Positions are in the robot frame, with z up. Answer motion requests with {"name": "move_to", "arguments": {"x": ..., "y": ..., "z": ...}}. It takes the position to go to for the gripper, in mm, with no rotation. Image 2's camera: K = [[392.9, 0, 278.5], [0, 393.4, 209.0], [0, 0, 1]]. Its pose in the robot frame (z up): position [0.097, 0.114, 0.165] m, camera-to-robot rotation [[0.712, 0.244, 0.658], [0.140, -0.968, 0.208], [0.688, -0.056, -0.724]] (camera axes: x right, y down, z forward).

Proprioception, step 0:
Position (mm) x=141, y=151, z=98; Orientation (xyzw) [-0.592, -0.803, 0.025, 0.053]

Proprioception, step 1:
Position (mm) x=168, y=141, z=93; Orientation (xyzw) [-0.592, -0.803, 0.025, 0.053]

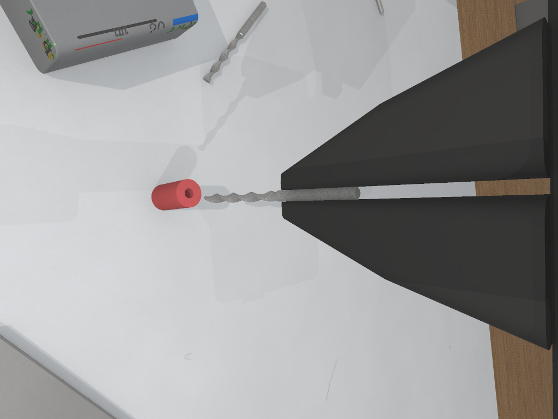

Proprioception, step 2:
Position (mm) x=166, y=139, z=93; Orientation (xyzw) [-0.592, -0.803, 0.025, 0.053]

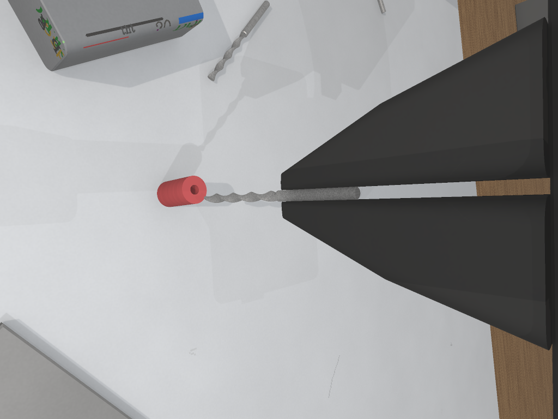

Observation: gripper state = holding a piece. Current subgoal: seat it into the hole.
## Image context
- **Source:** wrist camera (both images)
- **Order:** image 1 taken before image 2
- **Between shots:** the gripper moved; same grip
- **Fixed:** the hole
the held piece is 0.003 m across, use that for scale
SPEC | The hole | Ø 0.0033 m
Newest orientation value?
[-0.592, -0.803, 0.025, 0.053]
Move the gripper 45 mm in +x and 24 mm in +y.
{"name": "move_to", "arguments": {"x": 211, "y": 163, "z": 93}}
